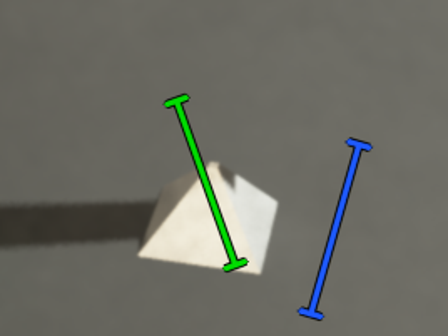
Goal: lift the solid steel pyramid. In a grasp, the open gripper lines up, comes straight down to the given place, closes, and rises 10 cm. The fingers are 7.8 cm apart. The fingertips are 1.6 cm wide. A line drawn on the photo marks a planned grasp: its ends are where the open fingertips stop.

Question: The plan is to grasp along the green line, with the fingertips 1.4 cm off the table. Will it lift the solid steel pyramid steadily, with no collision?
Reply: No.
